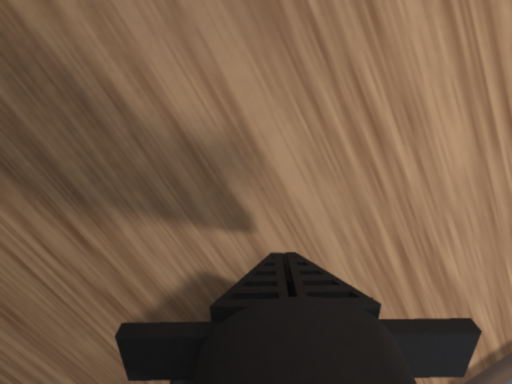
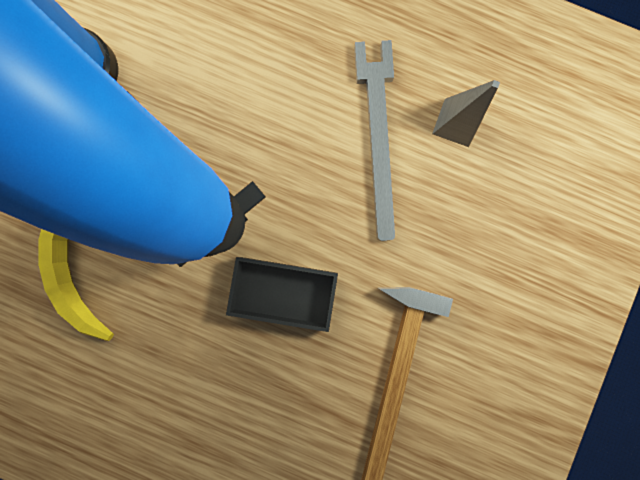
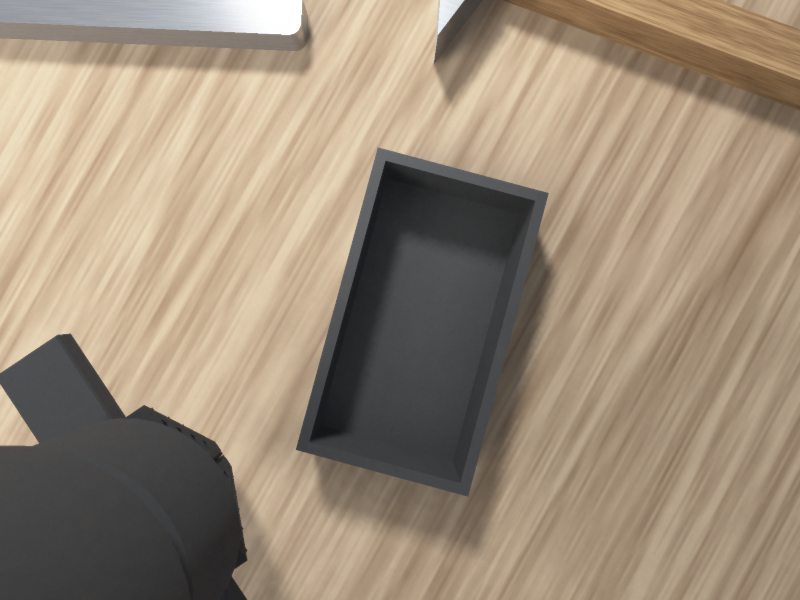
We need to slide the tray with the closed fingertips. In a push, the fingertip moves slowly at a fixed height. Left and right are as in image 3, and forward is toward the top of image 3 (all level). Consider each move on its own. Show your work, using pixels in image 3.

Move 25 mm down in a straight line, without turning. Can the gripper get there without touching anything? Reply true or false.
Path of the gripper's tip: (213, 460) to (237, 441)
Height above the table: 17 mm to -8 mm
After 18 mm, a finger hits the table at (238, 440).
Answer: false

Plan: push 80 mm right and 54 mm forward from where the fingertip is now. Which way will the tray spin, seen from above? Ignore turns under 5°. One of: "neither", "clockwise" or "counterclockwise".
Center of mass: (420, 319)
Path: (213, 460) to (423, 318)
The line of the push goes through the center of mass.
The fingertip meets that side 49° from head-on, so it slides along it, and the force ends up right of the center of mass.
That turns it counterclockwise.
Answer: counterclockwise

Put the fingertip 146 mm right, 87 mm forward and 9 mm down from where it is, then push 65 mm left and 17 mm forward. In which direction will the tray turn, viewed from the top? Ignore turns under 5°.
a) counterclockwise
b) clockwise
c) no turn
Center of mass: (420, 319)
Path: (583, 238) to (423, 195)
Looking along the push, its line passes 49 mm right of the center of mass.
Pushing on the right turns it counterclockwise.
Answer: a

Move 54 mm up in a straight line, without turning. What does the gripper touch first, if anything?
Path of the gripper's tip: (213, 460) to (127, 532)
Height above the table: 17 mm to 70 mm
Nothing is in the way.
Answer: Nothing

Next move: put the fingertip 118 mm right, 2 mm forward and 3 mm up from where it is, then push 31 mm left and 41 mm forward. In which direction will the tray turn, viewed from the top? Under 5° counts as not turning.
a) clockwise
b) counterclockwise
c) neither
Center of mass: (420, 319)
Path: (524, 458) to (442, 348)
The line of the push goes through the center of mass.
The fingertip meets that side 38° from head-on, so it slides along it, and the force ends up left of the center of mass.
That turns it clockwise.
Answer: a

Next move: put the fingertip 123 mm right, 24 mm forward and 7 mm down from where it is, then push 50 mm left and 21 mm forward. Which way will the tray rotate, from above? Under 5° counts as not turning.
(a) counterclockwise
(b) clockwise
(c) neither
Center of mass: (420, 319)
Path: (529, 395) to (403, 341)
Looking along the push, its line passes 11 mm left of the center of mass.
Pushing on the left turns it clockwise.
Answer: b

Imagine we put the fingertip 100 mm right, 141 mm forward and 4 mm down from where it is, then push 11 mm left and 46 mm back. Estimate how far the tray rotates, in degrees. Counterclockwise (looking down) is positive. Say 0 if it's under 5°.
Center of mass: (420, 319)
Path: (473, 98) to (446, 213)
The line of the push goes through the center of mass.
That leaves almost no lever to turn it.
Answer: 0

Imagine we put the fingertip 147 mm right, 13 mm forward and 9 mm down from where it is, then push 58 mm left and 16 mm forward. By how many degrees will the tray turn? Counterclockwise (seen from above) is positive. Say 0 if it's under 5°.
Center of mass: (420, 319)
Path: (587, 421) to (442, 382)
Looking along the push, its line passes 22 mm left of the center of mass.
Pushing on the left turns it clockwise.
Answer: -22
